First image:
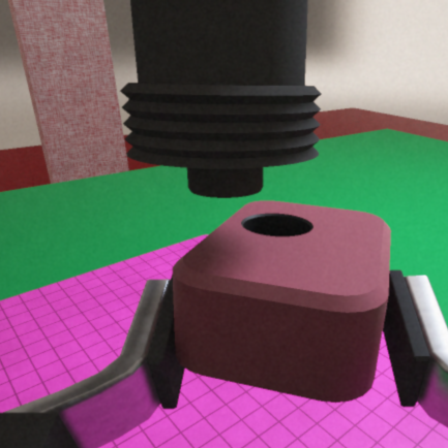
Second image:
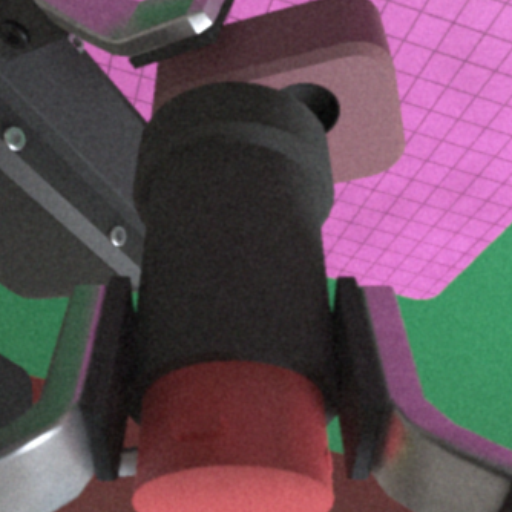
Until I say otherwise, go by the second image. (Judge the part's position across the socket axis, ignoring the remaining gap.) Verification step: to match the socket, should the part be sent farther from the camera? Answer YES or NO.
YES

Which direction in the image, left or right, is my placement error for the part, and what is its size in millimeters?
Left, 12 mm

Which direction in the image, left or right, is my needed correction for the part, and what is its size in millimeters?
Right, 12 mm

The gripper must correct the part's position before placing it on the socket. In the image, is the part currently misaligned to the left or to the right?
To the left

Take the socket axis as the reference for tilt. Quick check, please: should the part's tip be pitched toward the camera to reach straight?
Yes

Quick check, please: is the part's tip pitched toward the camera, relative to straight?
No

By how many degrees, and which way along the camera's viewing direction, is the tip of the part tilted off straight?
2° away from the camera
